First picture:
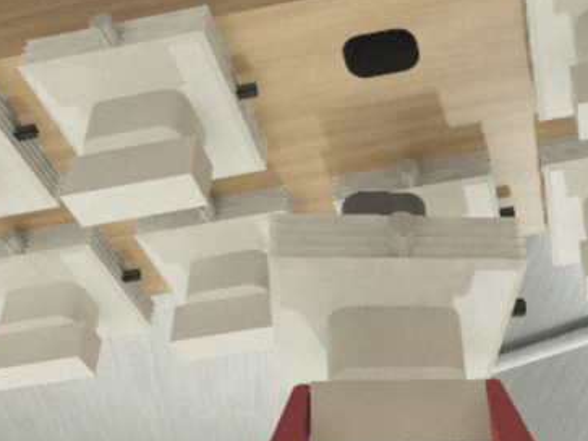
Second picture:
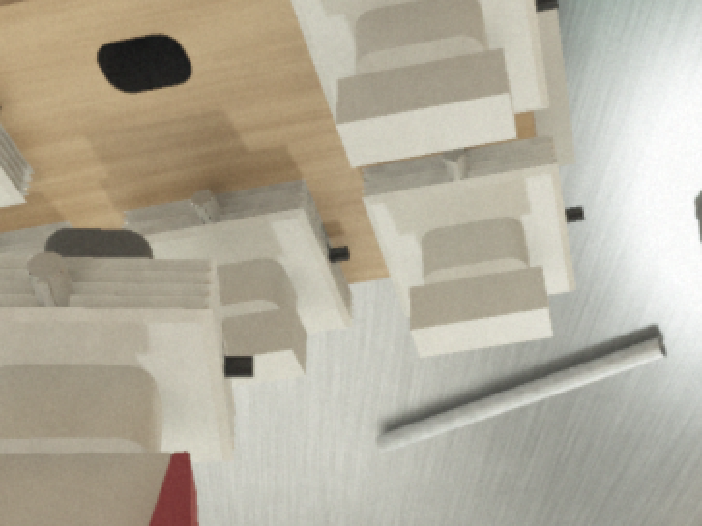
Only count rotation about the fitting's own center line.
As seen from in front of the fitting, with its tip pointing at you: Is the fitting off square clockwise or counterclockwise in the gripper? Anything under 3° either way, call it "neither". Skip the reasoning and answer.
counterclockwise
